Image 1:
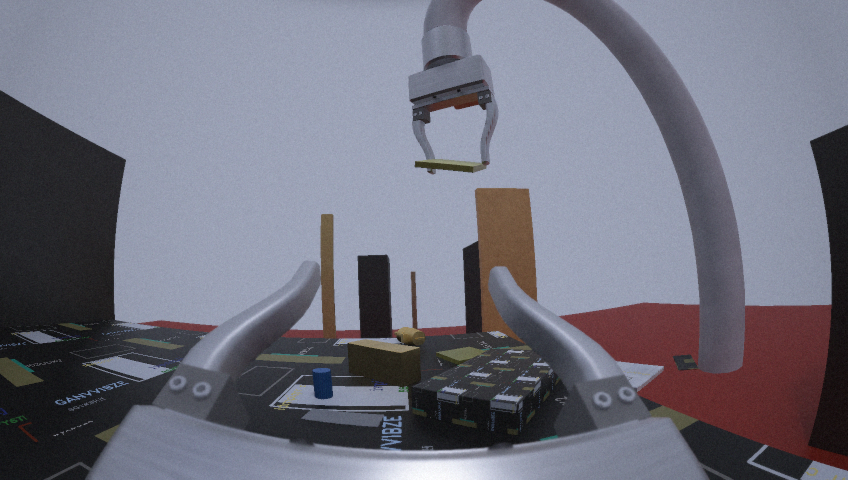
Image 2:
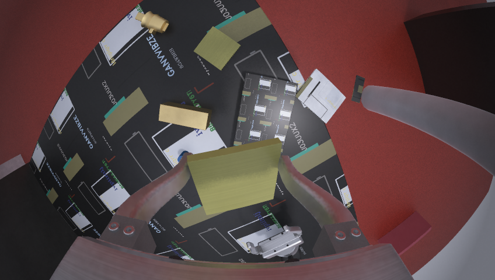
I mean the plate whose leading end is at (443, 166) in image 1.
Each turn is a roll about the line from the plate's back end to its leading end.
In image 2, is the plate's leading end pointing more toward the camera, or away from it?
Away
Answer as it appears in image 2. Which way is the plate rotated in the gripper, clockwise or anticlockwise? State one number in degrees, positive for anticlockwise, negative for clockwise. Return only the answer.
15
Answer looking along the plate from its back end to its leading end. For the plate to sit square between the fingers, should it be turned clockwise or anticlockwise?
Clockwise
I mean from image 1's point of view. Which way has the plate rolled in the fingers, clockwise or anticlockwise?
Clockwise
